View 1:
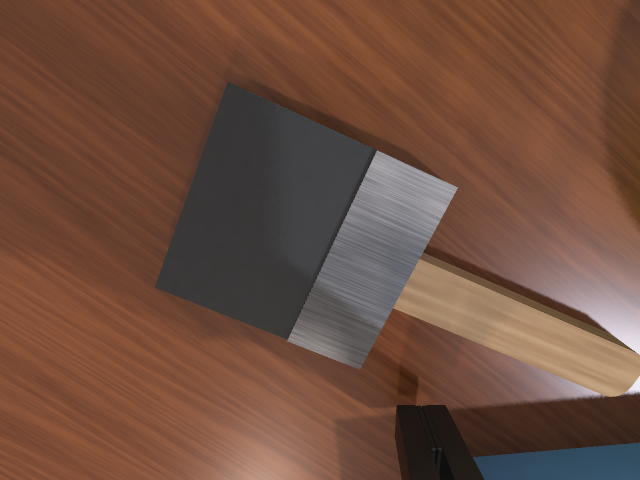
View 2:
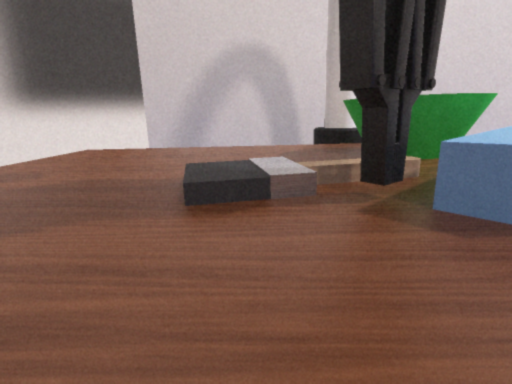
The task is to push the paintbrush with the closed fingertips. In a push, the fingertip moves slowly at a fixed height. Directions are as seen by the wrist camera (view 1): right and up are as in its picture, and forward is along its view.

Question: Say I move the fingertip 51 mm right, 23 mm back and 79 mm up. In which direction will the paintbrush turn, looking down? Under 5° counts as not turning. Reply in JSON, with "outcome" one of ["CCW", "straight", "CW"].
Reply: {"outcome": "CCW"}

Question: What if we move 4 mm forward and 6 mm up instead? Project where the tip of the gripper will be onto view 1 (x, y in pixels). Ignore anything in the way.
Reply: (417, 400)
